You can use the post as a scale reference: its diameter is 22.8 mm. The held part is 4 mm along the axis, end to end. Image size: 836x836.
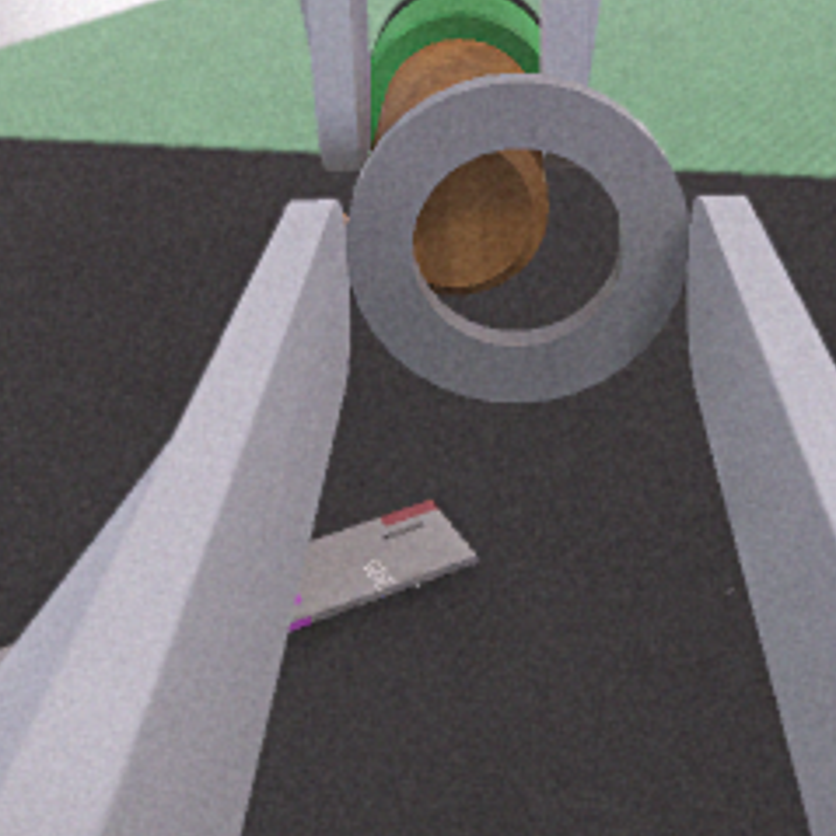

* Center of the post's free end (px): [453, 214]
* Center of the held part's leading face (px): [516, 236]
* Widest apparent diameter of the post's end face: 158 px
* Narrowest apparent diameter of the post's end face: 147 px
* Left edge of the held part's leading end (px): [348, 236]
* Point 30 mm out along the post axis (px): [446, 318]
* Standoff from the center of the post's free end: 4 mm
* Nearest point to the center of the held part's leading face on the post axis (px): [452, 225]
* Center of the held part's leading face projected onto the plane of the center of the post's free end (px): [516, 225]
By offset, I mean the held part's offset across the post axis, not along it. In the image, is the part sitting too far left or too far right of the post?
Right
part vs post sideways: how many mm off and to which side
7 mm, right
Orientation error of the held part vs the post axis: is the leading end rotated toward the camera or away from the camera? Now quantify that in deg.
0°
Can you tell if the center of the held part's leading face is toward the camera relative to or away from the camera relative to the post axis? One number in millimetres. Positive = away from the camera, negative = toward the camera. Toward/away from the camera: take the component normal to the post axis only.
1
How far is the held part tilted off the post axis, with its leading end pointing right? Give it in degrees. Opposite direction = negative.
-1
